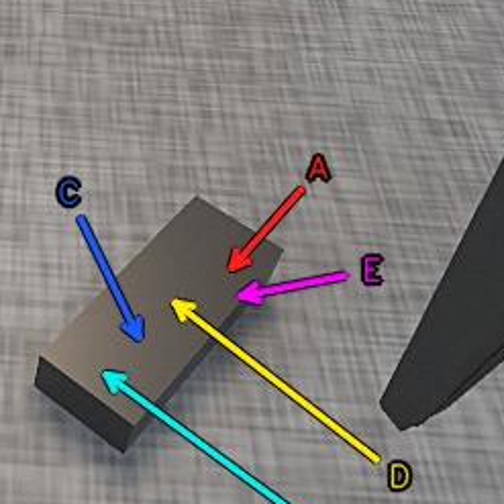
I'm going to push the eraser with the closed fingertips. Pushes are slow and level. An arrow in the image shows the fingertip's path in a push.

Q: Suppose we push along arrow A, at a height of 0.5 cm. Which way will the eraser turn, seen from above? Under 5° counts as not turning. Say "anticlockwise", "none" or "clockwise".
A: none
